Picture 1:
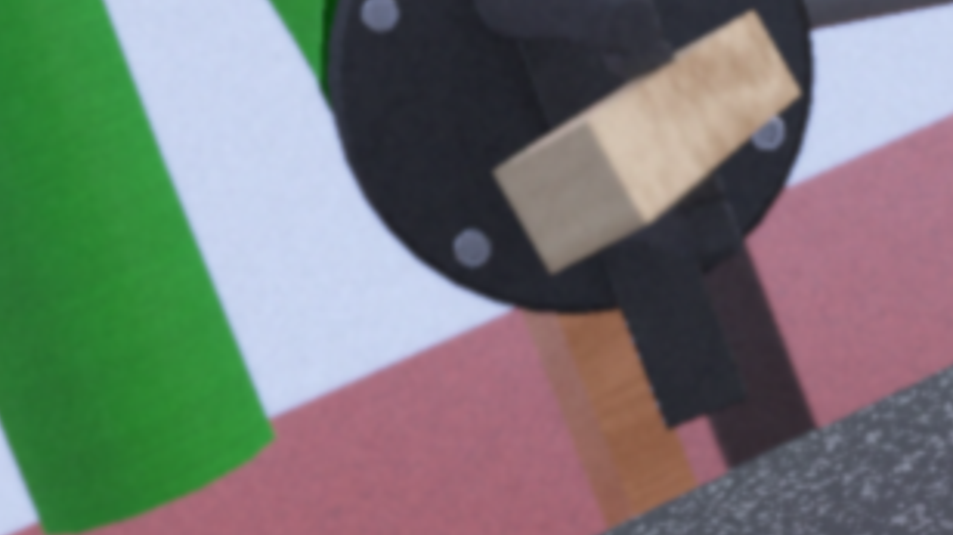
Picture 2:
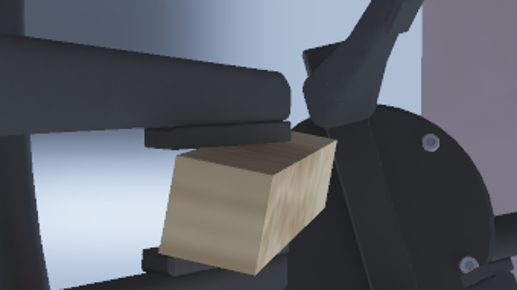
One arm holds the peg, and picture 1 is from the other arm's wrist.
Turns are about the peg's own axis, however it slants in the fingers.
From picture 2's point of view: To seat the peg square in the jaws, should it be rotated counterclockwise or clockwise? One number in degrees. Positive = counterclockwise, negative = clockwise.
9
